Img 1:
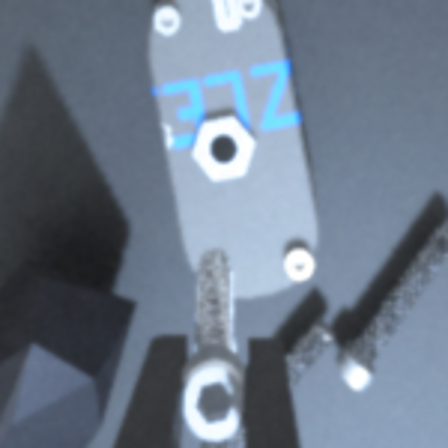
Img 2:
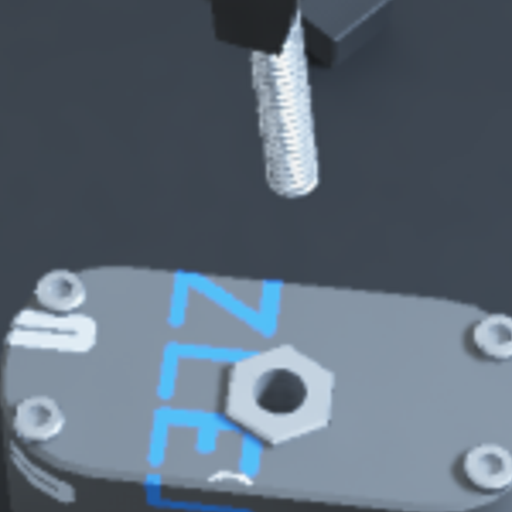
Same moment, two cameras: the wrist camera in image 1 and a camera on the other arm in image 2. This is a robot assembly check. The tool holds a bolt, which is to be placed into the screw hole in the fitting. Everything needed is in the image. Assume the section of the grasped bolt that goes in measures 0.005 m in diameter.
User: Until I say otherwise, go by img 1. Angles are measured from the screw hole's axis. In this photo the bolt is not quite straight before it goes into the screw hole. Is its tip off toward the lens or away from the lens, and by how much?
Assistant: Away from the lens, 7.7°
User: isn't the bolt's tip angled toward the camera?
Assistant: no
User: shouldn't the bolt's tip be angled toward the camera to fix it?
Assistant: yes
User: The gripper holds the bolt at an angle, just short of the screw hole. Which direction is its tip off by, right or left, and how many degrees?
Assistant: Left, 1.8 degrees
